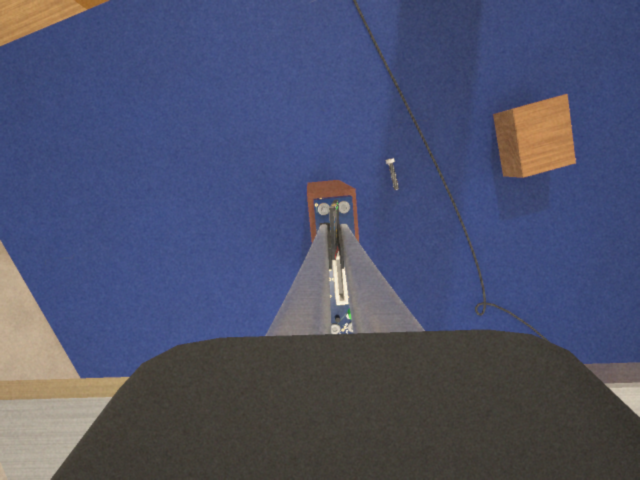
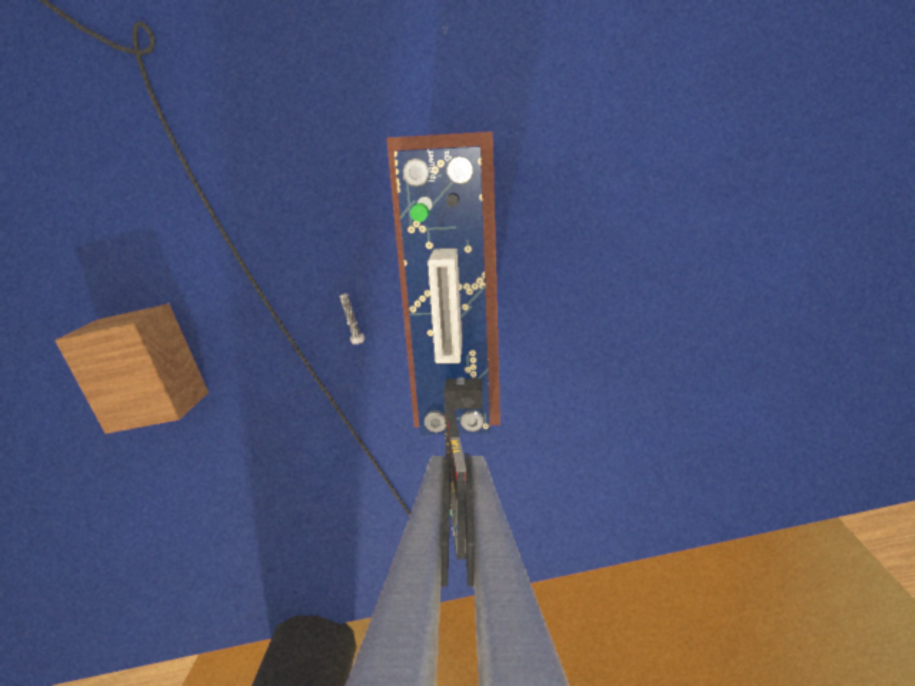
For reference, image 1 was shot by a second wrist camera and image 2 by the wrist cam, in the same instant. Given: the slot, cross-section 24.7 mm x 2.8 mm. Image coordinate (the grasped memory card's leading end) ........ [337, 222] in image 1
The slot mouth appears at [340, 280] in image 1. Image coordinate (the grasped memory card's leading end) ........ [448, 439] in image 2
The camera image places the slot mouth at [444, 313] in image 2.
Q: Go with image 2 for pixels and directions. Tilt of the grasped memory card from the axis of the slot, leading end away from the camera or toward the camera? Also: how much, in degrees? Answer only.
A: away, 2°

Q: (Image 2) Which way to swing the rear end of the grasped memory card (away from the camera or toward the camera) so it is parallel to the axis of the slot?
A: away

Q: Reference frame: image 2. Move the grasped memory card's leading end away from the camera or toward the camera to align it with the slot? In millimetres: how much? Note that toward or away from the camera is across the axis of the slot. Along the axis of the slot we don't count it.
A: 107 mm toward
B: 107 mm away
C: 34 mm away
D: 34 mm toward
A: D

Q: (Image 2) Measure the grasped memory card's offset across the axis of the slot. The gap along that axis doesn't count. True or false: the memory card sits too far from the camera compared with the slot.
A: True

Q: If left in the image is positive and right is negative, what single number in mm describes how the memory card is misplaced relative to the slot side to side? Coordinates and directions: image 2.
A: -6 mm

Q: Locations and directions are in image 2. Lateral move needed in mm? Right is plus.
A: -6 mm

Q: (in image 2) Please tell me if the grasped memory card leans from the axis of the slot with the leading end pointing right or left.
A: left

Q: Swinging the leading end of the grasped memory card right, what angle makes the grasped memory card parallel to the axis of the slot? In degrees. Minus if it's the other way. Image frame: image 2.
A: +8

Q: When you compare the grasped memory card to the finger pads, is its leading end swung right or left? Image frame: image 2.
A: left

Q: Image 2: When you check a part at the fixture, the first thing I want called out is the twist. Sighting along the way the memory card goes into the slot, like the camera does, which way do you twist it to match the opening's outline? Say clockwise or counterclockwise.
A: counterclockwise

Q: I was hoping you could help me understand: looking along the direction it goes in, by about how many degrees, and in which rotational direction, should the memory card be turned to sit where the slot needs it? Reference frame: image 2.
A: 3° counterclockwise

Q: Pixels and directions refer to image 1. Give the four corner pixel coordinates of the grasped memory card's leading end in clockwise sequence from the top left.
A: [334, 199], [338, 199], [340, 244], [336, 244]

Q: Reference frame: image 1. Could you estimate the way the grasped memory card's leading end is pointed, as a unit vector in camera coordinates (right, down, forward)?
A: [0.11, -0.22, 0.97]

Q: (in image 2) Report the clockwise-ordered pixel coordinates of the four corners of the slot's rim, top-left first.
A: [436, 267], [447, 267], [452, 356], [442, 356]

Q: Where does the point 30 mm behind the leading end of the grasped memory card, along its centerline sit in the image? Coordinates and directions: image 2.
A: [460, 511]

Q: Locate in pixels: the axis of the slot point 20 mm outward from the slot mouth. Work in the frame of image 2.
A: [438, 341]

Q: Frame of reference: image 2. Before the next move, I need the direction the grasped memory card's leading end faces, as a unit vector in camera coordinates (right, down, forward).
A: [-0.10, -0.36, 0.93]

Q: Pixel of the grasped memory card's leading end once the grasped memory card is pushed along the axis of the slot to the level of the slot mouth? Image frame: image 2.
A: [450, 427]

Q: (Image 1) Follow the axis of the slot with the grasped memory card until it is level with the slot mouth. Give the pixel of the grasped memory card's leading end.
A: [336, 220]

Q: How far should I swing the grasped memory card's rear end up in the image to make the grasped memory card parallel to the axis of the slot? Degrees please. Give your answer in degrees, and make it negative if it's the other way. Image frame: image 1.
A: +1
